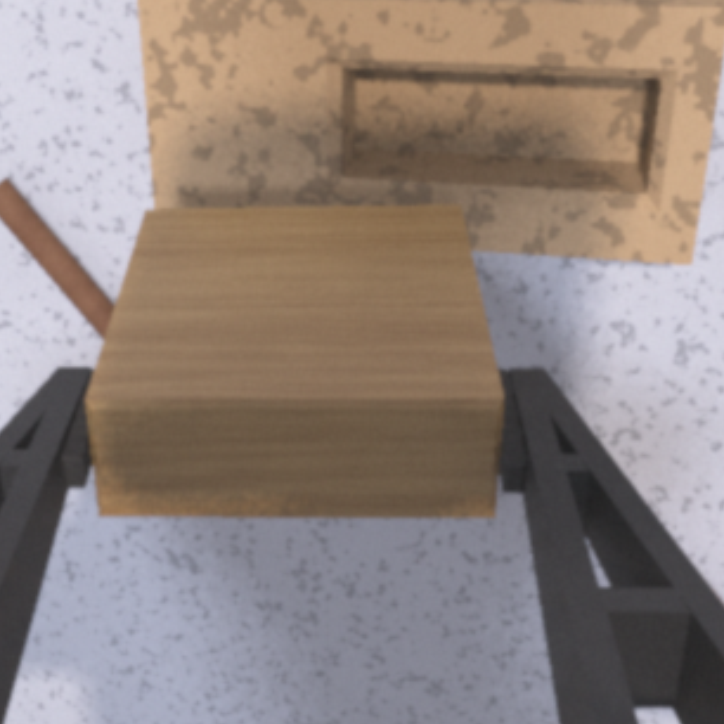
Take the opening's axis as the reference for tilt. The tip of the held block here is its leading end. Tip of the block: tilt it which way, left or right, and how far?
10° to the right
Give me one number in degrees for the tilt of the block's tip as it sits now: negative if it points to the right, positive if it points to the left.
+10°
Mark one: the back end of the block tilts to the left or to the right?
right
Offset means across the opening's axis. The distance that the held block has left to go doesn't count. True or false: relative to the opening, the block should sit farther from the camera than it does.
False
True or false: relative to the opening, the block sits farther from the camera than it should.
True
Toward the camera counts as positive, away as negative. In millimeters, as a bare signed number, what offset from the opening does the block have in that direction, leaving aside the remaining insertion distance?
-18
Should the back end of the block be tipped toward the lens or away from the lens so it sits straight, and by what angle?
Away from the lens, 4°
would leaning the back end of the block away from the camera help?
yes
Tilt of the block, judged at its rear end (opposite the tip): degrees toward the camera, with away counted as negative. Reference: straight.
4°
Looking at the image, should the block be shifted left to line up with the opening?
No
